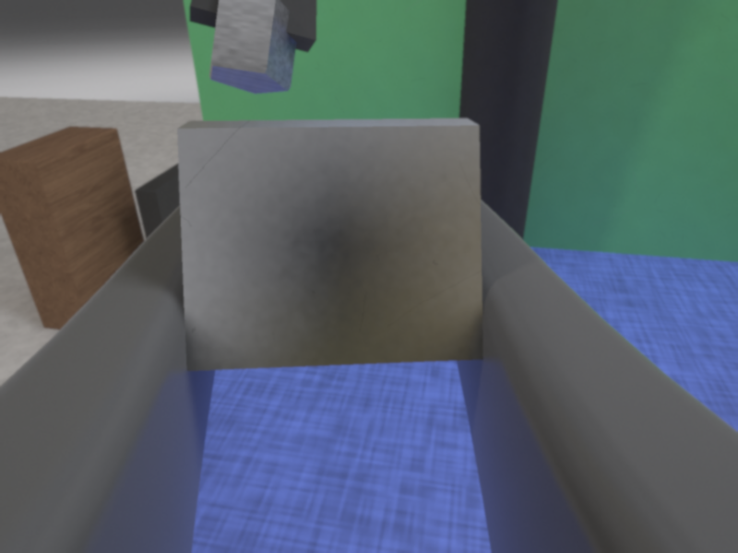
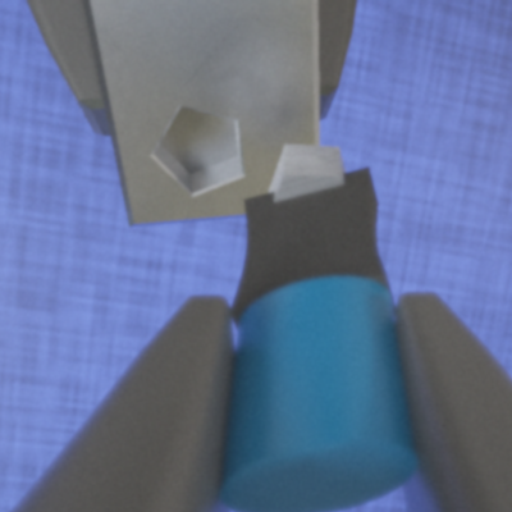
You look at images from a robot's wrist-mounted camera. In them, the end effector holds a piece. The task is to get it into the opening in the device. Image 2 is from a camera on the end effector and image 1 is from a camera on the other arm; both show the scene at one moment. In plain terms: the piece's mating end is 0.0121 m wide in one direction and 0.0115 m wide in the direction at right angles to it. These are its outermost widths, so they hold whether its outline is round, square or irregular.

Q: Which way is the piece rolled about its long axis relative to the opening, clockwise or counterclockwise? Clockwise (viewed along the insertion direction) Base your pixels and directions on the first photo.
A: Counterclockwise
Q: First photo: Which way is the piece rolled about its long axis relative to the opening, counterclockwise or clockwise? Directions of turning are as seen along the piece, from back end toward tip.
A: Counterclockwise
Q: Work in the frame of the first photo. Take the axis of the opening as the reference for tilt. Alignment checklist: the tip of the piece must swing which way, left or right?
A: right
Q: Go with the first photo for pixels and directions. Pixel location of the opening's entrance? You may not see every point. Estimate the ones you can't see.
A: (350, 158)
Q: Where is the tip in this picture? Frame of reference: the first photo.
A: (246, 81)
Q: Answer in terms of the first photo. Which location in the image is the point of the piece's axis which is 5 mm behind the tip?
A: (251, 46)
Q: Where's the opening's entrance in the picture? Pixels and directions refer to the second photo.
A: (201, 151)
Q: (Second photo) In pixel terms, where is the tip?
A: (311, 178)
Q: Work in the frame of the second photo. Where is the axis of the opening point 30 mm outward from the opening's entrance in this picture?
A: (218, 255)
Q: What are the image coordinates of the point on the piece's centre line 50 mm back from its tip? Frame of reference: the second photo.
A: (316, 418)
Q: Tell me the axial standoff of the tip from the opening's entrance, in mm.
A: 11.2 mm
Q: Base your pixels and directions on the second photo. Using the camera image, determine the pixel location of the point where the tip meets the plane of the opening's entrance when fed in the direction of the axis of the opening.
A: (298, 146)
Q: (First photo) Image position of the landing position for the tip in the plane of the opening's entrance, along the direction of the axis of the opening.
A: (249, 159)
